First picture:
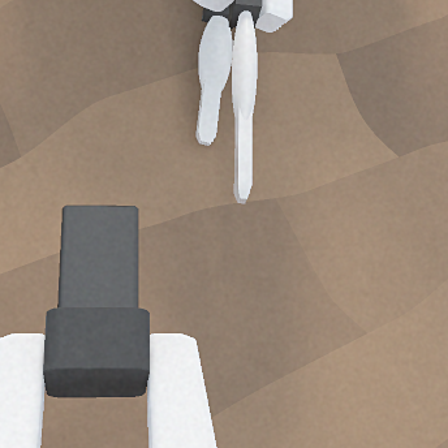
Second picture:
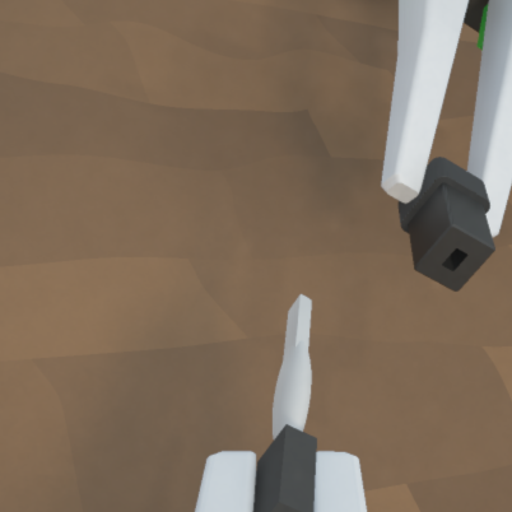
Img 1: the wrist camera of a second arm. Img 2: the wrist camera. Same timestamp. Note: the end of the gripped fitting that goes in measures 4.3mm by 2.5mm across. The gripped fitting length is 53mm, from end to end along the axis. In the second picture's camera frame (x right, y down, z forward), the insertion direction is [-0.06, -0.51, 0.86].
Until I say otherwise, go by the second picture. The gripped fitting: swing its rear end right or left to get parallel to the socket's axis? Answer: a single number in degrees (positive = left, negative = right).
-1
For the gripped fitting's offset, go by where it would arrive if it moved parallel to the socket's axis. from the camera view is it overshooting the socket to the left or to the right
to the left
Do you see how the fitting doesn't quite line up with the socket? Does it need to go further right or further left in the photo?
It needs to go further right.
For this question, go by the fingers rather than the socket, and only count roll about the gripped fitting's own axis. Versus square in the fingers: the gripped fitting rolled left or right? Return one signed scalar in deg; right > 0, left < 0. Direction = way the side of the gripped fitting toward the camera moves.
+29
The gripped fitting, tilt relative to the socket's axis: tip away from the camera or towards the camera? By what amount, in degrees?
Away, 4 degrees
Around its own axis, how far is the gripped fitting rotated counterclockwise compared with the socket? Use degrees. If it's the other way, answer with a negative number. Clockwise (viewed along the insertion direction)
+2
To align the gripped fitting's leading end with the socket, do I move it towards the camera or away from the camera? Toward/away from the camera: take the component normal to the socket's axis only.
Away
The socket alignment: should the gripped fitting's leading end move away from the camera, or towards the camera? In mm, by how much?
Away, 2.6 mm
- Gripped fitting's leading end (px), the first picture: (242, 201)
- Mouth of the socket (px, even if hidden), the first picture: (100, 221)
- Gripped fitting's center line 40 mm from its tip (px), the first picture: (245, 10)
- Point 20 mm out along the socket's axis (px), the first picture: (103, 107)
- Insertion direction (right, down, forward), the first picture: [0.03, 0.85, -0.52]
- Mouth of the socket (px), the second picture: (454, 259)
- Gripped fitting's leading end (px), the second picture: (300, 299)
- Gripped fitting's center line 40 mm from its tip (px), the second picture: (286, 457)
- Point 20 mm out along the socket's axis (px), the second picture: (469, 326)
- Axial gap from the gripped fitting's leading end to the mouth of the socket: 11.3 mm
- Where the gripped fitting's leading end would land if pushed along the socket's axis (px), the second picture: (301, 263)
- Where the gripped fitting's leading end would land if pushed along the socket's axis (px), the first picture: (246, 262)
